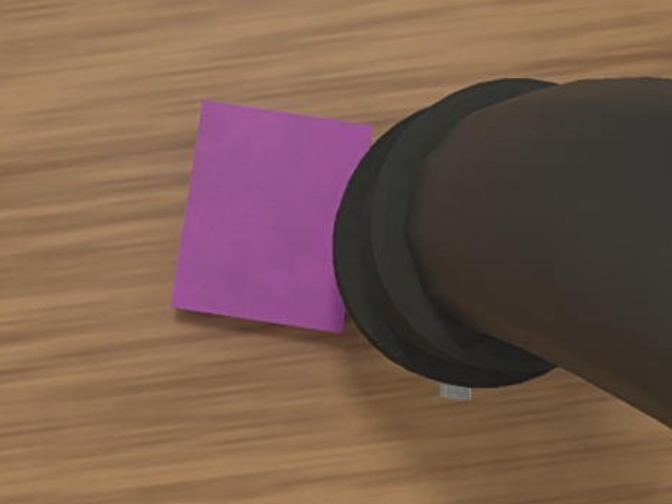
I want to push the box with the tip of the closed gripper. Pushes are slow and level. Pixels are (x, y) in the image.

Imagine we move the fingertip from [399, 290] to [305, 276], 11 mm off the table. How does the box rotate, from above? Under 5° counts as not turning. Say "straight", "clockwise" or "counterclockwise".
clockwise
